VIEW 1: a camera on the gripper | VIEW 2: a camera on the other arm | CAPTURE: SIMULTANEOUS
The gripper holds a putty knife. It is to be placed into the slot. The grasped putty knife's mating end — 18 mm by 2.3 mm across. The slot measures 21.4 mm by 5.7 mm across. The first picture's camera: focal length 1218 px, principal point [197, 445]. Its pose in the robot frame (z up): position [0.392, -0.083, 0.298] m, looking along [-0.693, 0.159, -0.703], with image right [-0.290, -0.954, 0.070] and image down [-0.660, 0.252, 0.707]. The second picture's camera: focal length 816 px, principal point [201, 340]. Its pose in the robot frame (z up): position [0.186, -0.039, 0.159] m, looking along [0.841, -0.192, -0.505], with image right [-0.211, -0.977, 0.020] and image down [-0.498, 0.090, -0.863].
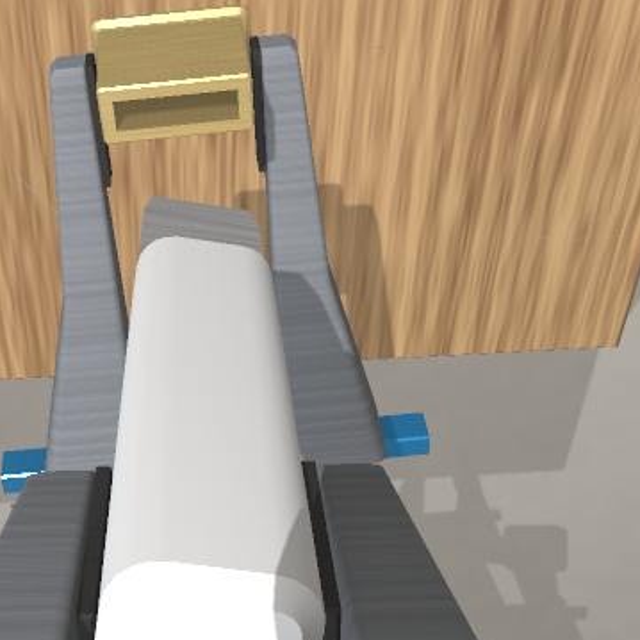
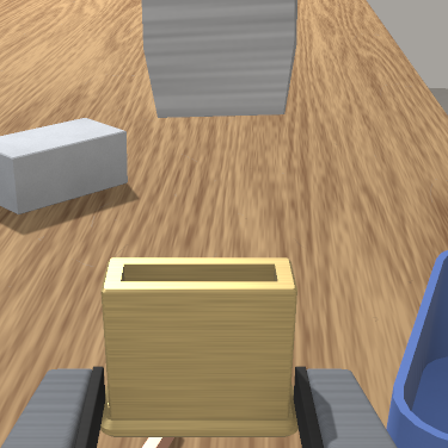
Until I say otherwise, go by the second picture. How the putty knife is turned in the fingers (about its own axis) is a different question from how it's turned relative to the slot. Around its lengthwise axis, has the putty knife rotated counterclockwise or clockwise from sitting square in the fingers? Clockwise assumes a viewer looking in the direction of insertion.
clockwise
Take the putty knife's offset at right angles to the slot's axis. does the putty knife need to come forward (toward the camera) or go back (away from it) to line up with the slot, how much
back, 4.4 mm
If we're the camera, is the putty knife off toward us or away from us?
toward us
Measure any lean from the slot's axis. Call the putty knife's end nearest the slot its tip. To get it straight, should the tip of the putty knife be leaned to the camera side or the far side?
Lean it 16° to the far side.
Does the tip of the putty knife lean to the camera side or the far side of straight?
It leans to the camera side, by 16°.
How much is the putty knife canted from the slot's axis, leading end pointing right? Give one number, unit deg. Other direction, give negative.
1
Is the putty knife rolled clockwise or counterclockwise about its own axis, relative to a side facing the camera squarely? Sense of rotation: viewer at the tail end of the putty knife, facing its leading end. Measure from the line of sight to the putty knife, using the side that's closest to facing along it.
clockwise
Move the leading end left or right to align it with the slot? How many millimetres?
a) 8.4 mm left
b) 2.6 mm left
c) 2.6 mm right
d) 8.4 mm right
b
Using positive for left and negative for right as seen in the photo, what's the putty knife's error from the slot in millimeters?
-2.6 mm
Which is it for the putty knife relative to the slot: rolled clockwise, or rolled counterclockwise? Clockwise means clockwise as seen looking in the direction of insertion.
clockwise
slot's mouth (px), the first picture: [176, 110]
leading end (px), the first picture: [200, 206]
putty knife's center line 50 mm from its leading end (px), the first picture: [202, 333]
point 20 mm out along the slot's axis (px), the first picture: [181, 174]
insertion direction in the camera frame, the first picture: [-0.05, -0.71, 0.70]
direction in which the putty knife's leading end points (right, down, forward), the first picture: [0.00, -0.49, 0.87]
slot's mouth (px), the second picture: [199, 272]
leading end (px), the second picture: [220, 116]
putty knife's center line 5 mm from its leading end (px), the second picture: [219, 72]
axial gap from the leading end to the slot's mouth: 22.9 mm
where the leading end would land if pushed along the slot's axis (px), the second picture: [218, 286]
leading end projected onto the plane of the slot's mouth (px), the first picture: [193, 131]
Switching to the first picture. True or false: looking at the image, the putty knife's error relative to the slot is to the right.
True
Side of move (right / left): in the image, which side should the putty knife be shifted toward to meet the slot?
Left
